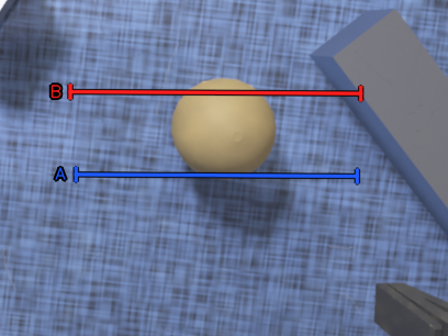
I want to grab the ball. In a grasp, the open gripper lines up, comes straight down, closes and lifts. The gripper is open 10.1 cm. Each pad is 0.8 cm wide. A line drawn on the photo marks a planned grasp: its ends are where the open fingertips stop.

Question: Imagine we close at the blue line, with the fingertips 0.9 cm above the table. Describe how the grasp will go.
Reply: It slips out as the fingers close.
